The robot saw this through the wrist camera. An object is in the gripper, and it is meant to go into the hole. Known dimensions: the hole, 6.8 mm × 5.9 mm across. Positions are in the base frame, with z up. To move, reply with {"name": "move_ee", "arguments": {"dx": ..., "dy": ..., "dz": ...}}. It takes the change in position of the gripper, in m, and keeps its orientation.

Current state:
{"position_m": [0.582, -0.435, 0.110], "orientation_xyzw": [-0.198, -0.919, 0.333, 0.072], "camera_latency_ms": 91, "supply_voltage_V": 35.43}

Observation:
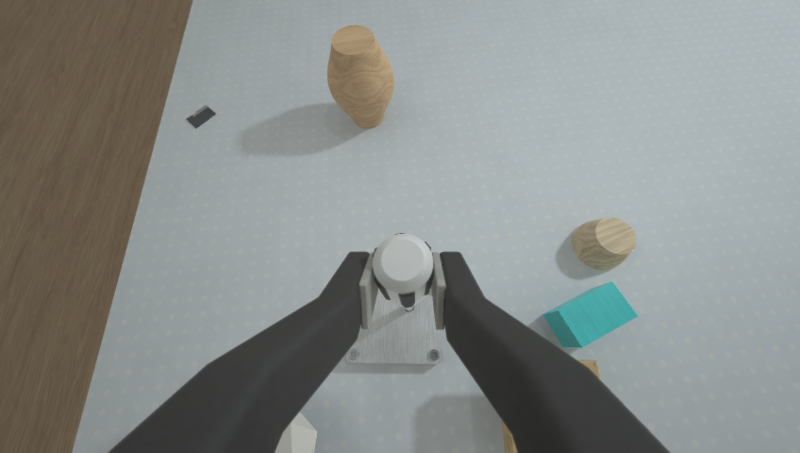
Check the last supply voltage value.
35.43 V
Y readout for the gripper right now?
-0.435 m
